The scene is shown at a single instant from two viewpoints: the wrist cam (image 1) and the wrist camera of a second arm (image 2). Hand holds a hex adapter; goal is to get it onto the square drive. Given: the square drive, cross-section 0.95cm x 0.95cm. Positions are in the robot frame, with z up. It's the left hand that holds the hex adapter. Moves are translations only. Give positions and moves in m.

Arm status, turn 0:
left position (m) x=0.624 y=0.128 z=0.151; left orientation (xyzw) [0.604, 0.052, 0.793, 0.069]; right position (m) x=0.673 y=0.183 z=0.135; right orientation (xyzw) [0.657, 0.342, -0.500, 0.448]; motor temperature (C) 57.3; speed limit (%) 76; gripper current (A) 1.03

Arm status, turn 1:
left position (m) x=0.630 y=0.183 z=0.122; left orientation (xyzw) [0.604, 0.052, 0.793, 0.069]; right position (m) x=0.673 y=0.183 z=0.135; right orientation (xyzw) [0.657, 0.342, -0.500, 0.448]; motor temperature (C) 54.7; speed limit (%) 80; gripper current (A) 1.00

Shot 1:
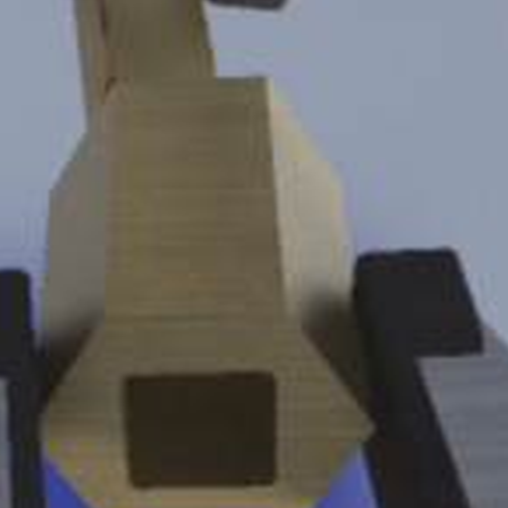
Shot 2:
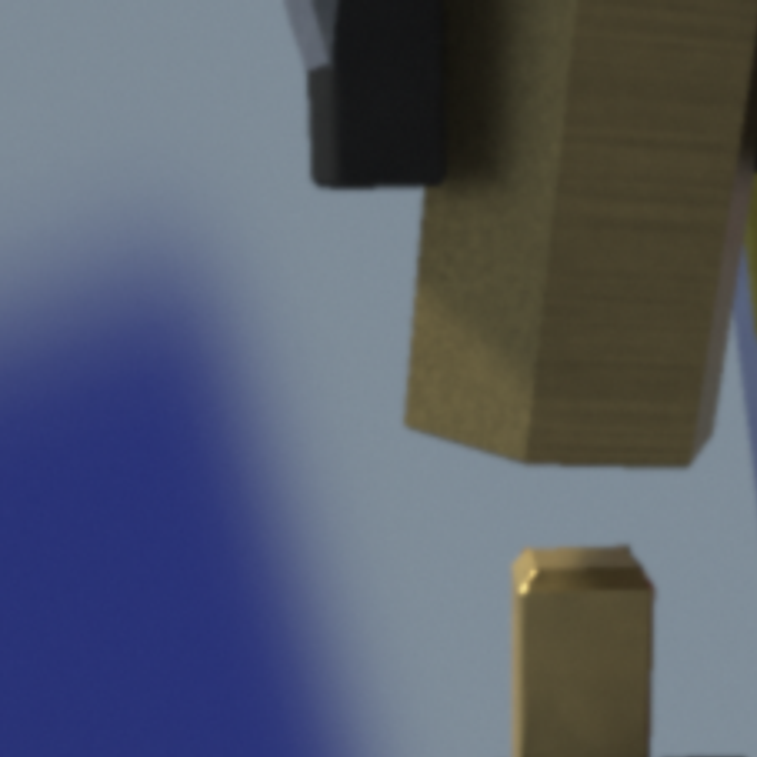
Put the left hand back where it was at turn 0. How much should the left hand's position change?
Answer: x=-0.006 y=-0.055 z=0.029
